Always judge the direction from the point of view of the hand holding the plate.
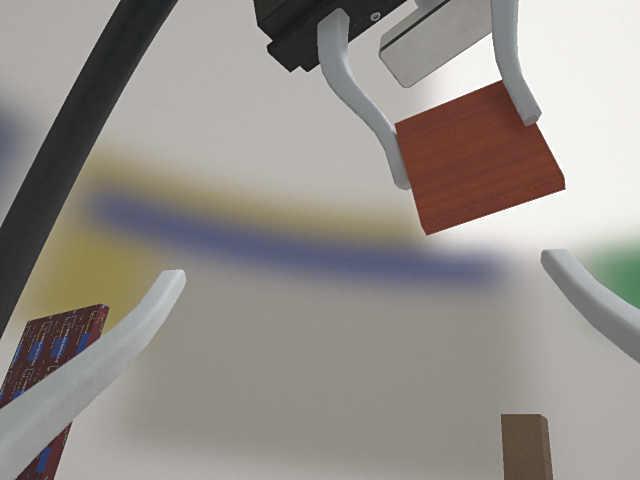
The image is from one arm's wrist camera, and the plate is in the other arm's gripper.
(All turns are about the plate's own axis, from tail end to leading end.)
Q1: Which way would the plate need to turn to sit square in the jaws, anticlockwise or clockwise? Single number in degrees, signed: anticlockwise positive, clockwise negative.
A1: -12
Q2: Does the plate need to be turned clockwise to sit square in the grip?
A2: yes
